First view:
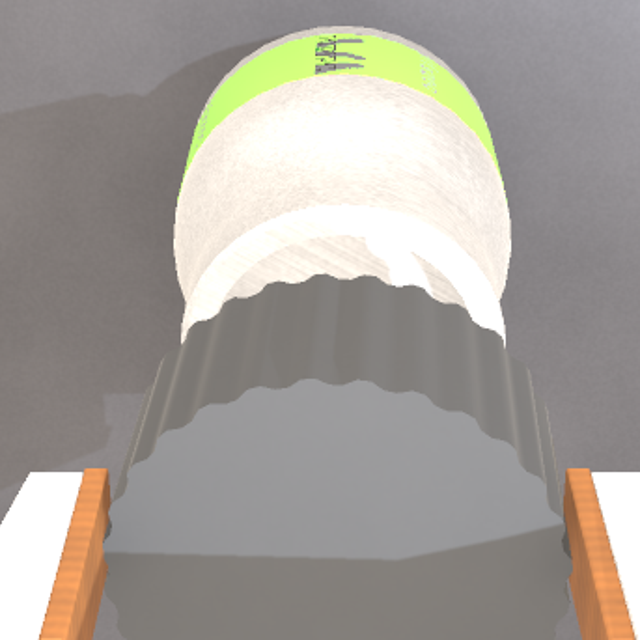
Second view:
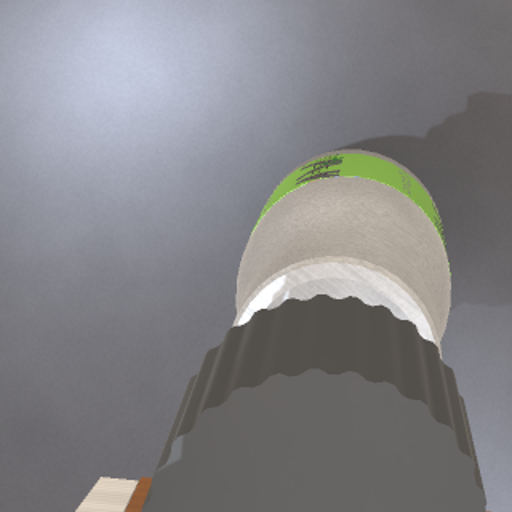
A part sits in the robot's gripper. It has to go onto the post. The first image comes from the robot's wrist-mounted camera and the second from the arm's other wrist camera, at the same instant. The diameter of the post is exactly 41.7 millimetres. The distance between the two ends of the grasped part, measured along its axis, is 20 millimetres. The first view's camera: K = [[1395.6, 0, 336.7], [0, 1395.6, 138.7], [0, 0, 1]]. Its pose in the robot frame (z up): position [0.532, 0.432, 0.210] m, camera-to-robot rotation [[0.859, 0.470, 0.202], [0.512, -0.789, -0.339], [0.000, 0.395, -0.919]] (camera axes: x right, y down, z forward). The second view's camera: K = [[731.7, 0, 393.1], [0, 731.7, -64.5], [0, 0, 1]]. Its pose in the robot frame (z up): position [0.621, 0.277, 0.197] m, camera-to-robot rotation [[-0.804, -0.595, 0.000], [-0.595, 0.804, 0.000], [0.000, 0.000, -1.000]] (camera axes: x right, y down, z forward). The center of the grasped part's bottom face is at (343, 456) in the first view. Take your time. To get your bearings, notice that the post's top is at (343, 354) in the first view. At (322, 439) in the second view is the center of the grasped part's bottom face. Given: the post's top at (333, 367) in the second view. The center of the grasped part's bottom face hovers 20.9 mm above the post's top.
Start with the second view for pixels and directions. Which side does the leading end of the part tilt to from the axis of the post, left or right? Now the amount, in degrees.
left, 3°

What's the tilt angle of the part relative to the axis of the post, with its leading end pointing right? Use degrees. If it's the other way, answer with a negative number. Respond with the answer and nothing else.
-3

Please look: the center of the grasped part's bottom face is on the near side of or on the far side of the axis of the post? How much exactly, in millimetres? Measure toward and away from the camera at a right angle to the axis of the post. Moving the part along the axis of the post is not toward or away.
near side, 1 mm
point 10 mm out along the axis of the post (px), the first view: (343, 398)
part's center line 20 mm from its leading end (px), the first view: (335, 576)
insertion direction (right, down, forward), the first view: [0.00, -0.39, 0.92]
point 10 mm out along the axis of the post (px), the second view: (328, 400)
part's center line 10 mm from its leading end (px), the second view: (319, 486)
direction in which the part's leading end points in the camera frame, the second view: [-0.05, 0.00, 1.00]
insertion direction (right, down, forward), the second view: [0.00, 0.00, 1.00]
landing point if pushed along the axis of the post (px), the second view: (333, 364)
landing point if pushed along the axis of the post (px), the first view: (343, 357)
